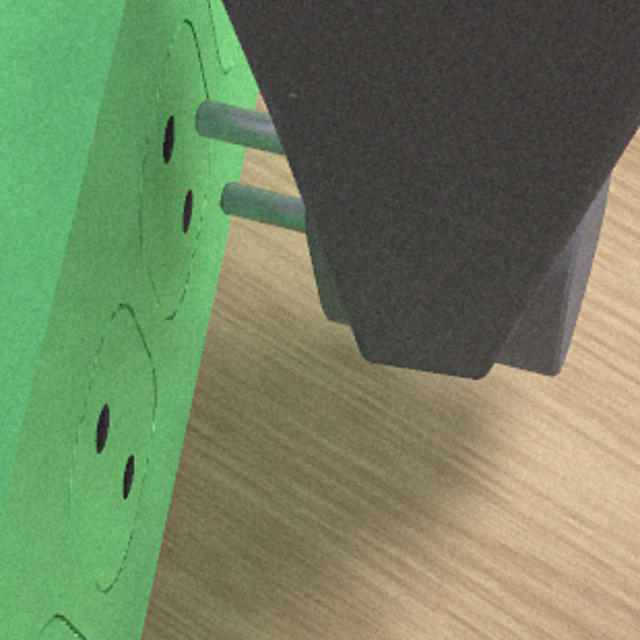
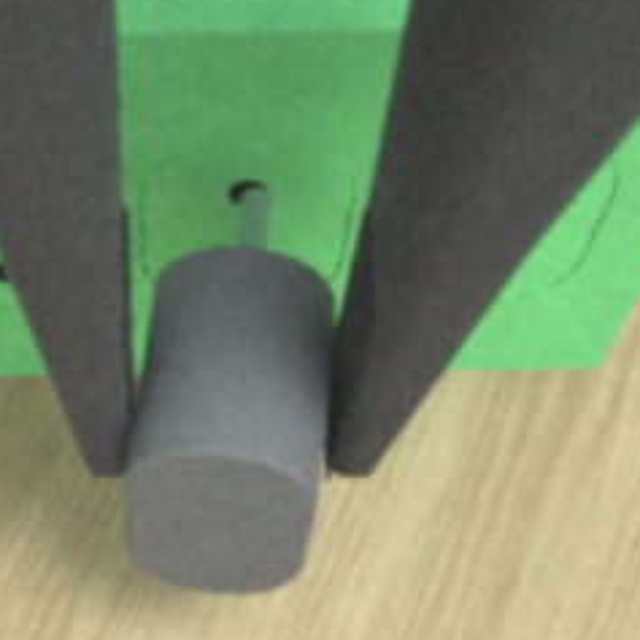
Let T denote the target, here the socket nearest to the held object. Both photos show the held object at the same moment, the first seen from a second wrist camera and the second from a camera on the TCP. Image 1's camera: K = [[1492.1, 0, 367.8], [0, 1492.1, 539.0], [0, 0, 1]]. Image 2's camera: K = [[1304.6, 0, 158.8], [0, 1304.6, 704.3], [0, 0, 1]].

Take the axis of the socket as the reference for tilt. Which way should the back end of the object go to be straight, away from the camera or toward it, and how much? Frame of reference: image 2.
Away from the camera, 4 degrees.

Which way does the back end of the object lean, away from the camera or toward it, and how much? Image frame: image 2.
Toward the camera, 4 degrees.

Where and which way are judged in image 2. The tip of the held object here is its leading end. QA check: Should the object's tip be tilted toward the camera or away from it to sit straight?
The tip should be tilted 4° toward the camera.

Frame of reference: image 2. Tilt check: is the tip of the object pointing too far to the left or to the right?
right

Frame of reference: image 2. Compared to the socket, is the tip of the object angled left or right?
Right.

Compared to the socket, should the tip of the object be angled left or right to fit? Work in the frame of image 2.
Left.

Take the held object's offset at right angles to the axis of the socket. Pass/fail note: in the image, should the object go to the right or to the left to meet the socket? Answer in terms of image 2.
To the left

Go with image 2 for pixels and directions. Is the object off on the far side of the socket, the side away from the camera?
No

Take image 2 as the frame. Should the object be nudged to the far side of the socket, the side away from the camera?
Yes
